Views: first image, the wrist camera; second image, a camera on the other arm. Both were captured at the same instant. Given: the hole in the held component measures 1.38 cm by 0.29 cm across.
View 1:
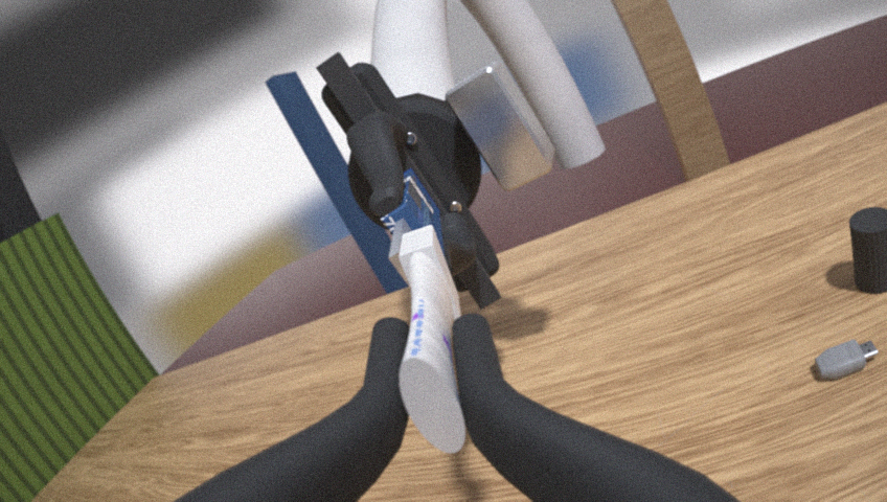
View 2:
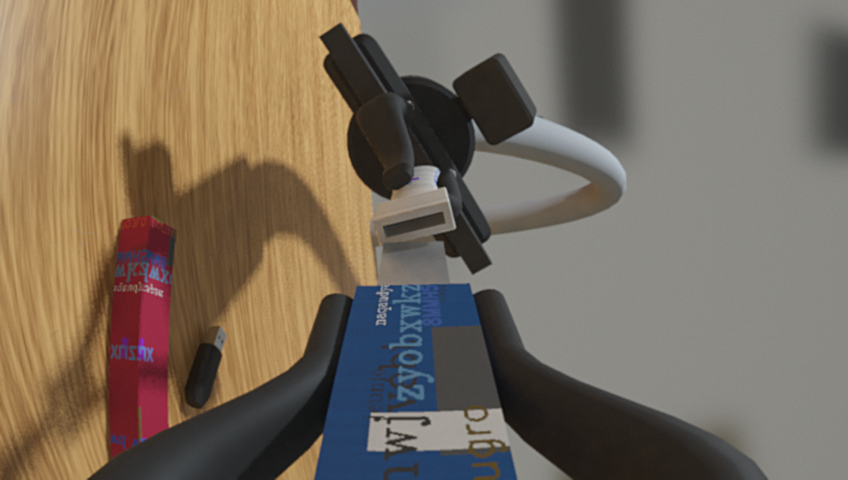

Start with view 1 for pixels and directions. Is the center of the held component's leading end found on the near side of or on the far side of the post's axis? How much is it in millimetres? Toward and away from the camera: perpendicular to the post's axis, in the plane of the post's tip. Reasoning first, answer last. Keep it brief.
View 1: leading end at (430,266), post at (410,279)
View 2: leading end at (414,224), post at (413,247)
Let g be the gap along the axis, d the offset away from view 1's camera, and s the offset to the right in view 1
s ≈ 4.3 mm
In view 1 it looks -3.0 mm out along the axis: 0.4 g + 0.91 d - 0.05 s = -3.0
In view 2 it looks 5.0 mm out along the axis: 0.38 g - 0.53 d + 0.76 s = 5.0
Solving: g = 0.2 mm, d = -3.1 mm
Answer: 3.1 mm to the near side

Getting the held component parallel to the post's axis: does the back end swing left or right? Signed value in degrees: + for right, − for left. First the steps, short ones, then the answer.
Leading end at (430,266)
30 mm back along its center line: (432,339)
If it were straight, that would be at (434,338)
The difference has a component of 2.1 px left
At about 6.41 px/mm, that's 2.1 / 6.41 = 0.3 mm
Its back end leans asin(0.3 / 30) = 1° that way, so its leading end points right
Answer: 1

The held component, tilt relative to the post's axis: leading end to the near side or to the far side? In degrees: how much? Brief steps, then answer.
Leading end at (430,266)
30 mm back along its center line: (432,339)
If it were straight, that would be at (434,338)
The difference has a component of 0.6 px to the far side
At about 5.46 px/mm, that's 0.6 / 5.46 = 0.1 mm
Its back end leans asin(0.1 / 30) = 0° that way
Answer: 0°

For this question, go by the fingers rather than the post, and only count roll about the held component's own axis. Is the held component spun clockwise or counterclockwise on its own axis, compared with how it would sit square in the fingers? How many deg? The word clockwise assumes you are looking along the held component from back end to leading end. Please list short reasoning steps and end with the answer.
Across its leading end, its midline runs from (416,271) to (445,261)
Square in the fingers, that would run from (415,266) to (446,265)
So it's rolled about 17° counterclockwise
Answer: 17° counterclockwise

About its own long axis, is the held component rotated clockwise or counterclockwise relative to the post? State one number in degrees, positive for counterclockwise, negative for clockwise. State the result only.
-13

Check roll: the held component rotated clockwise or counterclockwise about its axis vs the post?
clockwise

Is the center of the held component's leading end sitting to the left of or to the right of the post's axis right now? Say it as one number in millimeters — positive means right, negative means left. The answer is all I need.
4.3

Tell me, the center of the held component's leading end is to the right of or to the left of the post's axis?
right
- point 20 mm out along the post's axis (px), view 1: (408,324)
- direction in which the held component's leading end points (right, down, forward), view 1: [-0.03, -0.35, 0.94]
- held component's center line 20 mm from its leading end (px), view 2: (414,200)
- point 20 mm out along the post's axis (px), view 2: (413,218)
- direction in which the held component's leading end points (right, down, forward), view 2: [0.02, 0.36, -0.93]
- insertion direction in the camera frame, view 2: [0.02, 0.37, -0.93]
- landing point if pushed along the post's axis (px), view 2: (414,225)
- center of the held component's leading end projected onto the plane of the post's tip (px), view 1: (430,265)

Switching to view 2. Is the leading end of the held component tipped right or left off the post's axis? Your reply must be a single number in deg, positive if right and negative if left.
0
